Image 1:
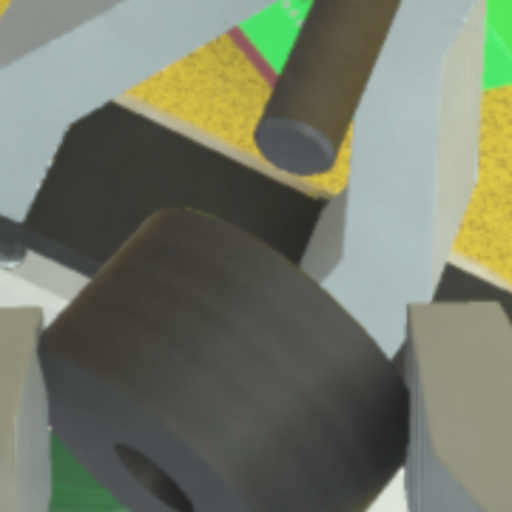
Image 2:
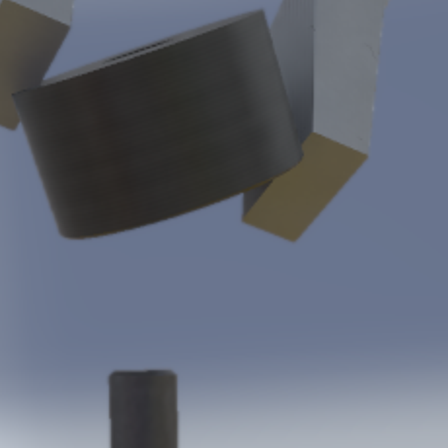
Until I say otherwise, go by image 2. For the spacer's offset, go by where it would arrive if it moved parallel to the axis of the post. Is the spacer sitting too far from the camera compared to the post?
Yes
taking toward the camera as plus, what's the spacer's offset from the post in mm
-3 mm
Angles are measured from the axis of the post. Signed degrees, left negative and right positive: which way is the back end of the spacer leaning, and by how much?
-17°
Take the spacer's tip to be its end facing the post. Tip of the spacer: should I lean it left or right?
Left.
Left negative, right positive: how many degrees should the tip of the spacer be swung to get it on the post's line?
-17°
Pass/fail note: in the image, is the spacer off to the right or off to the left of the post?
Off to the right
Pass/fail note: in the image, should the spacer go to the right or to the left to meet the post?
To the left
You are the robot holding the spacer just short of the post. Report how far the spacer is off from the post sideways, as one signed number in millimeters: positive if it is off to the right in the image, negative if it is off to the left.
+4 mm
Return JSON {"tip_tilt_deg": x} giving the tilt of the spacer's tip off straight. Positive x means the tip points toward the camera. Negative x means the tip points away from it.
{"tip_tilt_deg": -13}
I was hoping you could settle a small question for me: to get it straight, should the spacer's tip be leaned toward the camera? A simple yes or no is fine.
Yes
